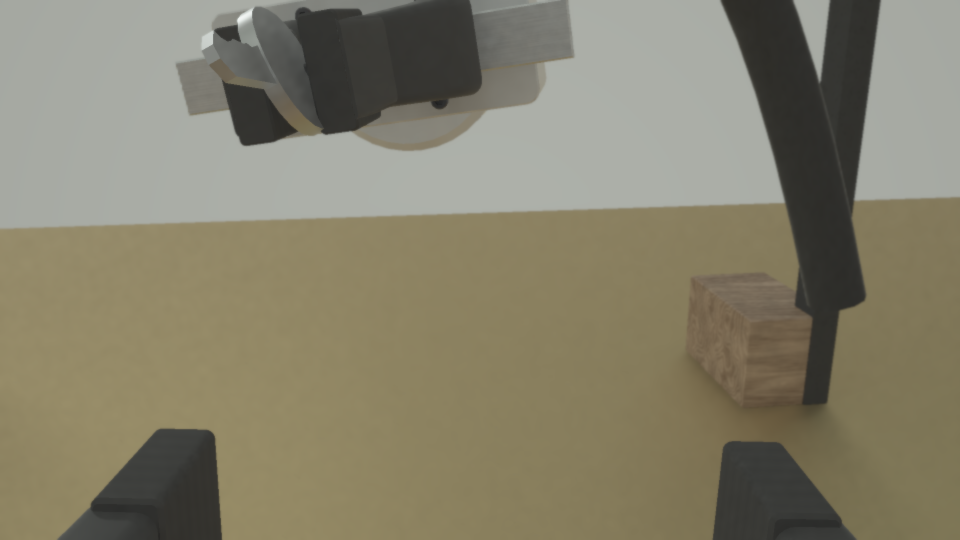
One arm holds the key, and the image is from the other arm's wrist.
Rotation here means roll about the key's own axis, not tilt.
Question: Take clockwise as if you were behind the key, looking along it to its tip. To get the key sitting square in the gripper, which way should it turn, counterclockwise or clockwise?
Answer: Counterclockwise
